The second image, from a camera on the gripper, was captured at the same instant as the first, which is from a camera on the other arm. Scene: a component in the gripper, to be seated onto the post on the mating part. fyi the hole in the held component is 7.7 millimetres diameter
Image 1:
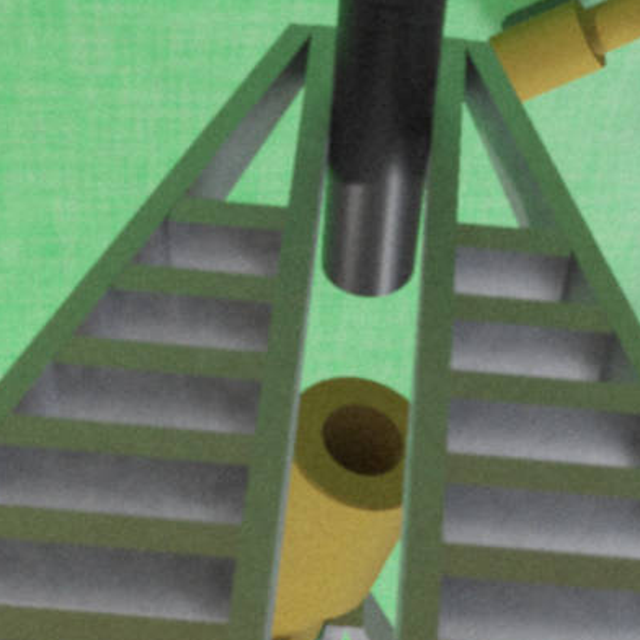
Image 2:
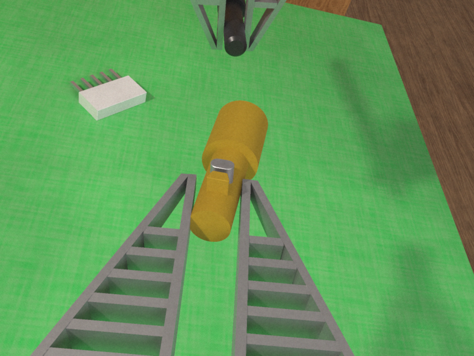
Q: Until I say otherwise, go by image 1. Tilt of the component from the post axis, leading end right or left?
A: Right
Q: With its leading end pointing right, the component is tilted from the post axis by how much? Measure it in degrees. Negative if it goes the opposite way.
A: 13
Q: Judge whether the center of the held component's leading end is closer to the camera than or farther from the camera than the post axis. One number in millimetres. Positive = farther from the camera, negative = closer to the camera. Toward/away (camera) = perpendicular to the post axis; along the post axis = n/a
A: 7.4
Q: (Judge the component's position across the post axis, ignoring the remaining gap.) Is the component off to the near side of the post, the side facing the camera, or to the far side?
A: far
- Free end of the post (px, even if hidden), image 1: (367, 271)
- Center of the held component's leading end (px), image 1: (363, 439)
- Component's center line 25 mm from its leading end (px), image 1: (289, 585)
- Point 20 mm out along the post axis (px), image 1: (351, 435)
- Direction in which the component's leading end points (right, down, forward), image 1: [0.32, -0.72, -0.62]
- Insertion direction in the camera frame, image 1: [0.09, -0.76, -0.64]
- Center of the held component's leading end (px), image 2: (242, 122)
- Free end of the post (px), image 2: (235, 47)
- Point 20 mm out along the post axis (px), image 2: (239, 80)
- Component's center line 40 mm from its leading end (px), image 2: (210, 222)
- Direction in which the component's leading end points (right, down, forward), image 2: [0.19, -0.63, 0.76]
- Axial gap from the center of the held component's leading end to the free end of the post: 30.2 mm
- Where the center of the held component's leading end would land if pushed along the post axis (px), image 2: (237, 68)
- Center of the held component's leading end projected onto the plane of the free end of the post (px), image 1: (387, 202)
